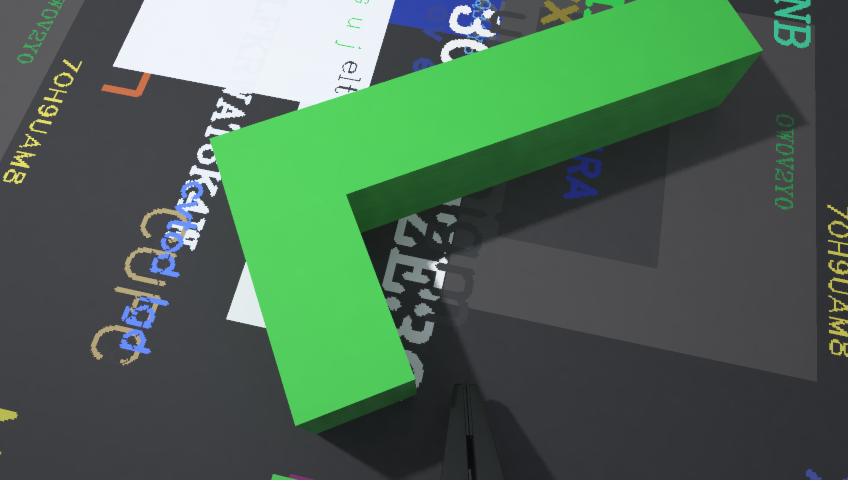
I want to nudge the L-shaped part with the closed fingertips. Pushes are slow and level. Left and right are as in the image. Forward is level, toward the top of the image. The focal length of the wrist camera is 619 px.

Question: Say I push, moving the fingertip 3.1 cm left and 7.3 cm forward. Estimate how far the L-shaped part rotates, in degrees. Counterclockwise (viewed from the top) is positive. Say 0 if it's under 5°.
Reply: -22

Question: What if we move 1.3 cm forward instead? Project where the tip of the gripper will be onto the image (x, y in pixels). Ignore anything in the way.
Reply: (463, 347)
